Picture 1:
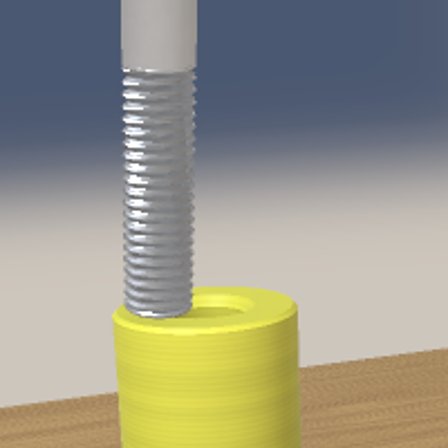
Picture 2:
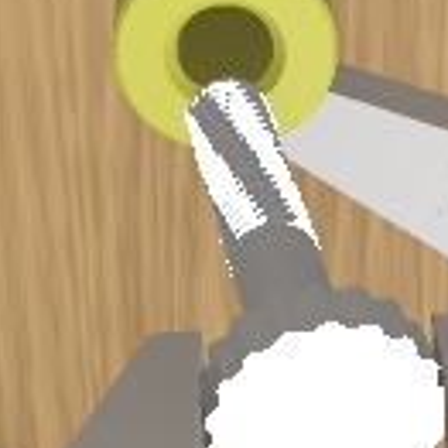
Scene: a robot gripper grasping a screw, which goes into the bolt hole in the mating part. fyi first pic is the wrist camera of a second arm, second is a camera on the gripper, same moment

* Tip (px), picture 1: (158, 307)
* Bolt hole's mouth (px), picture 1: (204, 306)
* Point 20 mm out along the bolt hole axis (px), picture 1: (192, 63)
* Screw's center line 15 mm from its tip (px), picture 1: (158, 129)
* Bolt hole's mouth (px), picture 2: (224, 54)
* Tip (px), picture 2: (227, 112)
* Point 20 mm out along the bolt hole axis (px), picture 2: (226, 203)
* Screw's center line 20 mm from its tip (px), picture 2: (274, 260)
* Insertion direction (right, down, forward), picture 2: [-0.02, -0.60, 0.80]
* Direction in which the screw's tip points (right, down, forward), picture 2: [-0.17, -0.59, 0.79]
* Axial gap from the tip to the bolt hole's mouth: 0.6 mm
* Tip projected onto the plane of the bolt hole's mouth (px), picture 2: (227, 108)
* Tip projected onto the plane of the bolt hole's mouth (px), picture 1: (158, 313)

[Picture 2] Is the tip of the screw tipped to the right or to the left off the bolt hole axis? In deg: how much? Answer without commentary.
8° left

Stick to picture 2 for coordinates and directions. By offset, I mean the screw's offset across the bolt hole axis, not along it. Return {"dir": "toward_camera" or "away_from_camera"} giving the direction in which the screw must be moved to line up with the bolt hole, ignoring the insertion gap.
{"dir": "toward_camera"}

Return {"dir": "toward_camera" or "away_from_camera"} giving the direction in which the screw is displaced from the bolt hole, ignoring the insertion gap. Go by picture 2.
{"dir": "away_from_camera"}

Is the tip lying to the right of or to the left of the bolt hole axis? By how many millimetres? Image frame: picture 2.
0.1 mm right

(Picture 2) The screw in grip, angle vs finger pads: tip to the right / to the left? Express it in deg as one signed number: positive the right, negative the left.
-8

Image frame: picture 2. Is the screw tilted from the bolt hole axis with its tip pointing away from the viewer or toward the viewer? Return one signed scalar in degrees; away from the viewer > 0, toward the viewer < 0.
1

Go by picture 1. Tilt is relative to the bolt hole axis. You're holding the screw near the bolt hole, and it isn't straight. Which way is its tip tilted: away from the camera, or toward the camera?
away

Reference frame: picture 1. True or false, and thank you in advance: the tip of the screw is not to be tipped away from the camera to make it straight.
True
